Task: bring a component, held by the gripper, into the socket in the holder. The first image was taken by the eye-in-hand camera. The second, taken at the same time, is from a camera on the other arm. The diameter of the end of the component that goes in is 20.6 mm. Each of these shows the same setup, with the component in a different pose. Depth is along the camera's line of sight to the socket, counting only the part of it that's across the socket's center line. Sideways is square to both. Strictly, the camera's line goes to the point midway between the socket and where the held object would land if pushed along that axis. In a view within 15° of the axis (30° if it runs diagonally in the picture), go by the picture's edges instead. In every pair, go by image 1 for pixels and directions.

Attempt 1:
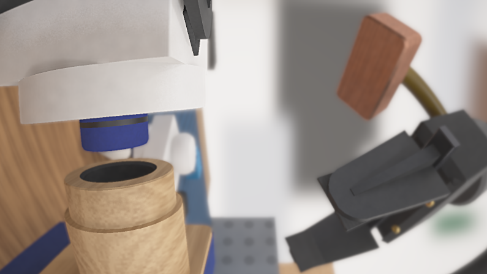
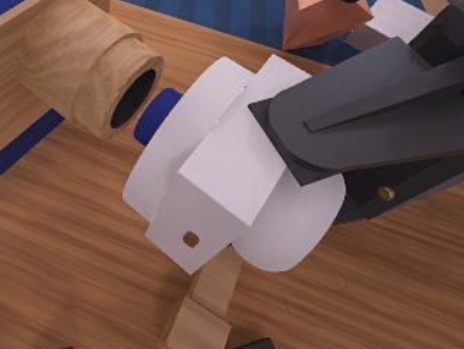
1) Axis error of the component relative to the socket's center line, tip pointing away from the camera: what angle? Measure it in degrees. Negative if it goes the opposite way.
0.0

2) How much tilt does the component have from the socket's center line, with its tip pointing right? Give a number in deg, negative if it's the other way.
0.0

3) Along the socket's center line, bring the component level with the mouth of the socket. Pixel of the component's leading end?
x=118, y=170

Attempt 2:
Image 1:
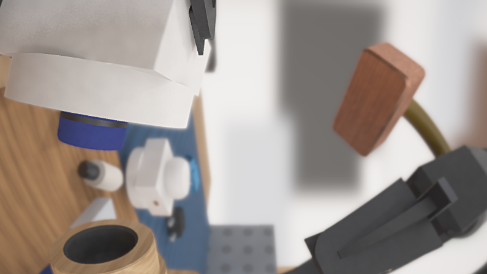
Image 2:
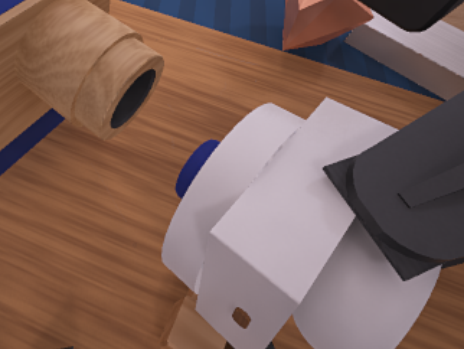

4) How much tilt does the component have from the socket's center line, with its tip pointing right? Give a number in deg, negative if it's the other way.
-14.8

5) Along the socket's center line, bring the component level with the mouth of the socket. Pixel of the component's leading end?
x=104, y=232

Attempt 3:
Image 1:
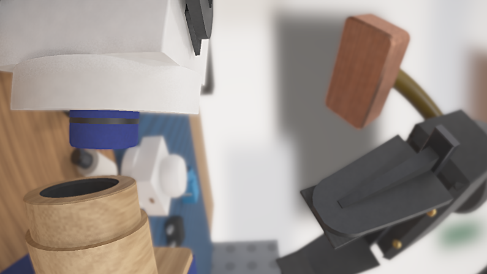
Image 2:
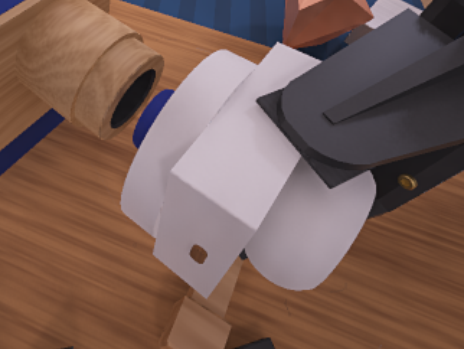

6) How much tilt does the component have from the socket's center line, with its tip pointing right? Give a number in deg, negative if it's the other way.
-6.0

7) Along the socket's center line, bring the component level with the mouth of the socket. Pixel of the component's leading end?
x=107, y=181

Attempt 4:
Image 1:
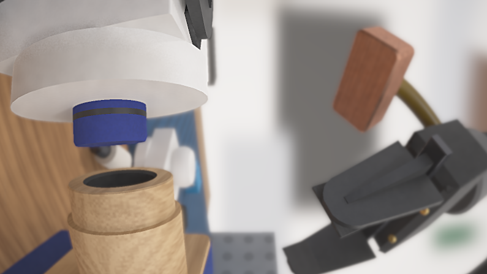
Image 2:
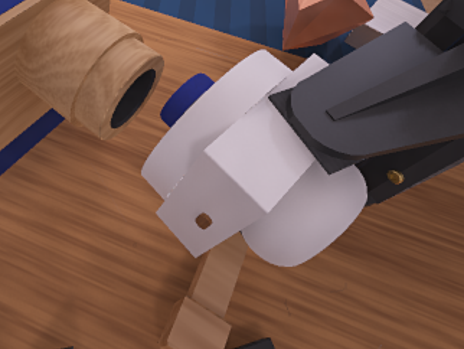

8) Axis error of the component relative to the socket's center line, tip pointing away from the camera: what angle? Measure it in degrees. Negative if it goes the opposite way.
-9.1

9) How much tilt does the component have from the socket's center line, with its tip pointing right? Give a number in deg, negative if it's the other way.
-0.7

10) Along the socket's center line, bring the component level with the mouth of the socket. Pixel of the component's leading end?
x=114, y=186
